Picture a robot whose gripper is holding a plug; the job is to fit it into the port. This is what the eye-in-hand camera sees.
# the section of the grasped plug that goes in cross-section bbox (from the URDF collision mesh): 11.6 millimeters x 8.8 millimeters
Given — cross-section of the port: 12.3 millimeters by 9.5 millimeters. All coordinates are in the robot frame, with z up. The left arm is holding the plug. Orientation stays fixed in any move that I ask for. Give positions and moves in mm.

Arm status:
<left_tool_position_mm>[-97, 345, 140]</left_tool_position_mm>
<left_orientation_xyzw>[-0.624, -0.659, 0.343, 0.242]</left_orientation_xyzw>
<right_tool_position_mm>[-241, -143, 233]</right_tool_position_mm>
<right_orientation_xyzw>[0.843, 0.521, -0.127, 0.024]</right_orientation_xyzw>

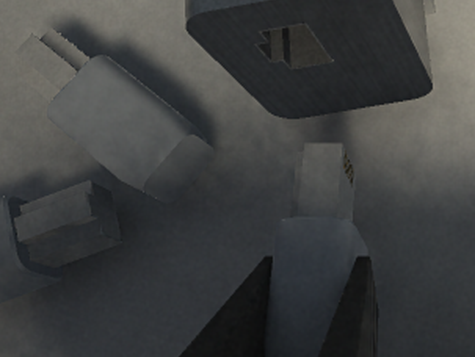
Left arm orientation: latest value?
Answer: [-0.624, -0.659, 0.343, 0.242]
